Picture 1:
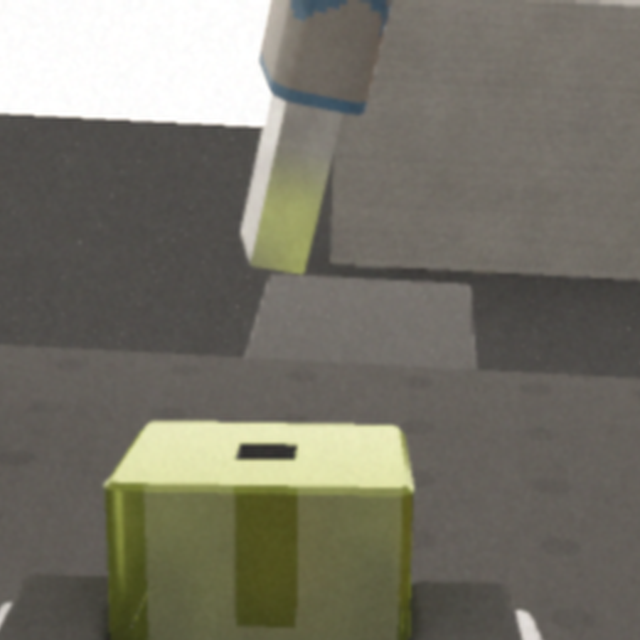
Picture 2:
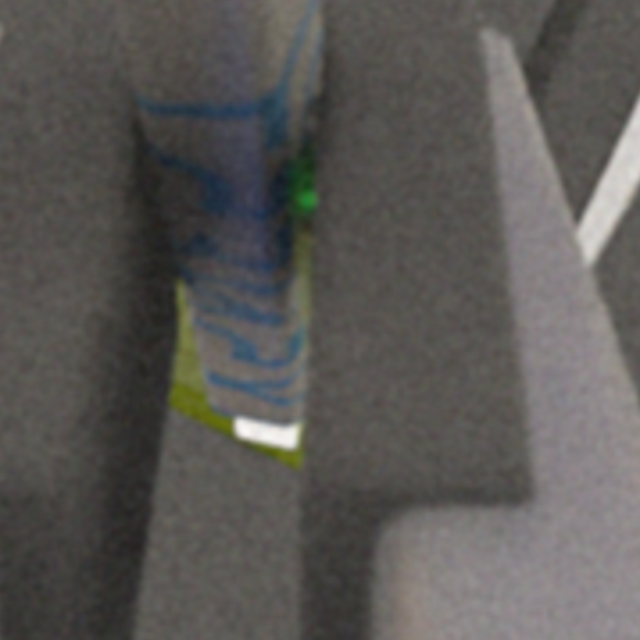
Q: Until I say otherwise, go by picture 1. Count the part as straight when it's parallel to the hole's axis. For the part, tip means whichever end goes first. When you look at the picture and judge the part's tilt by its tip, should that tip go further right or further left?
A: The tip should go further right.
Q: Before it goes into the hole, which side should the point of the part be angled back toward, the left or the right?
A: It should be angled back toward the right.
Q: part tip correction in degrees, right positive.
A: 12
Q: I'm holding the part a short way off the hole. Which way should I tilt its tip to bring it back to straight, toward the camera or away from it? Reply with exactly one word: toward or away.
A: toward
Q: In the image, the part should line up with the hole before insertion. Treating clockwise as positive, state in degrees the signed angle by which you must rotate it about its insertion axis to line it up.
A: +13°
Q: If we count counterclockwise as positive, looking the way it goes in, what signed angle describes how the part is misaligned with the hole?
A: 13°
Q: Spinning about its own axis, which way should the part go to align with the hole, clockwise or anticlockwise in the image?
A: It should go clockwise.
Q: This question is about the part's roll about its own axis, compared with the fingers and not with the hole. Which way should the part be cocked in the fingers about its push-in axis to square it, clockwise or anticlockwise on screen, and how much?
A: anticlockwise, 13°
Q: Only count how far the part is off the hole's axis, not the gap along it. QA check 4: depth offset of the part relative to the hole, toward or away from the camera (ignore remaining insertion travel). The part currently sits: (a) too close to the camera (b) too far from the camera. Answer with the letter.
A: b
